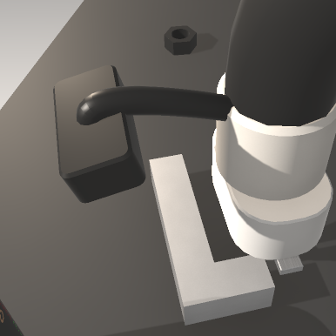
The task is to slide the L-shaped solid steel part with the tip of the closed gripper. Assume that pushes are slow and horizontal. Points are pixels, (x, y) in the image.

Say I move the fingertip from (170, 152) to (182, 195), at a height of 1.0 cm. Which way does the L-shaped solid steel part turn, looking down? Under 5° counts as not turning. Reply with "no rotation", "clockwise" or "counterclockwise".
no rotation
